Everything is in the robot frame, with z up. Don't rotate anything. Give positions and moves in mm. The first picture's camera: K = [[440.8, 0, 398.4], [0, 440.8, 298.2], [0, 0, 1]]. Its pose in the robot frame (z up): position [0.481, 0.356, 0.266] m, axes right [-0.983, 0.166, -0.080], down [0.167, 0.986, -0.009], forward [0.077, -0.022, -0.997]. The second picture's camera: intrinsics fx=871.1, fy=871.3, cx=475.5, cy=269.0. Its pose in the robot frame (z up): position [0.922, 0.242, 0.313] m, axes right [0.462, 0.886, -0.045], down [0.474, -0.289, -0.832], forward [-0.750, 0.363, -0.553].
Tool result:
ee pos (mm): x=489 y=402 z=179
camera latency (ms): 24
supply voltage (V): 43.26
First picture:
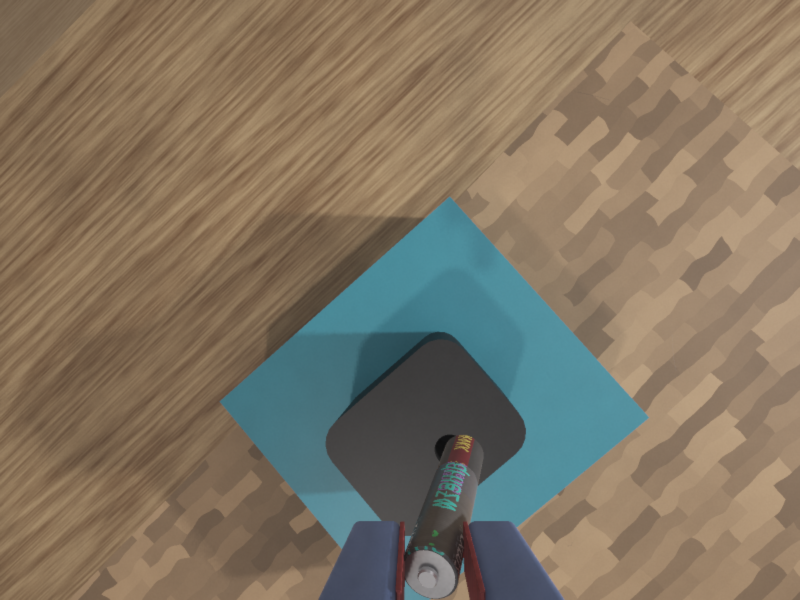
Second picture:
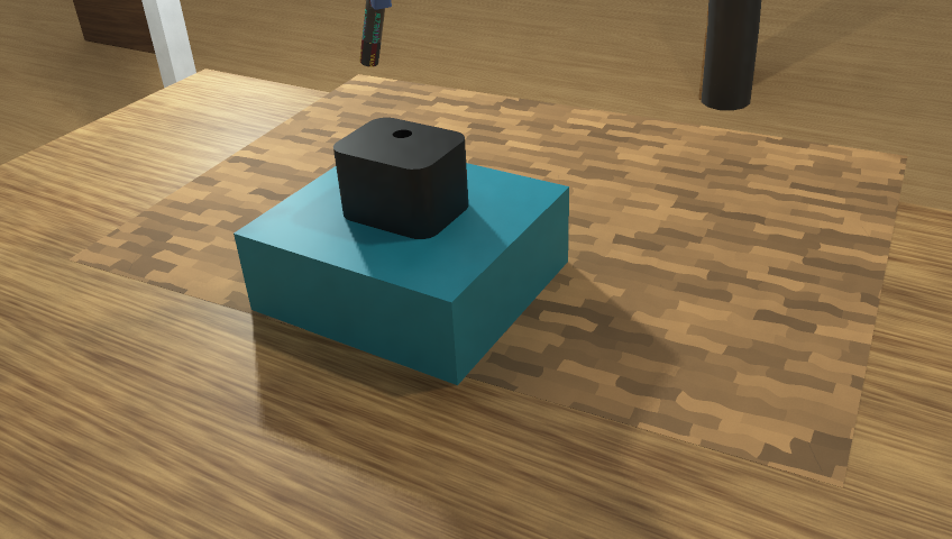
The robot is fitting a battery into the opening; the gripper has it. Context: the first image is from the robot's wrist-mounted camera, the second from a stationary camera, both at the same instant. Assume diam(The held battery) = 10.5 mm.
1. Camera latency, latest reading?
24 ms
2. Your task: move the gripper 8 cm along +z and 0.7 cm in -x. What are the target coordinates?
x=482 y=402 z=259
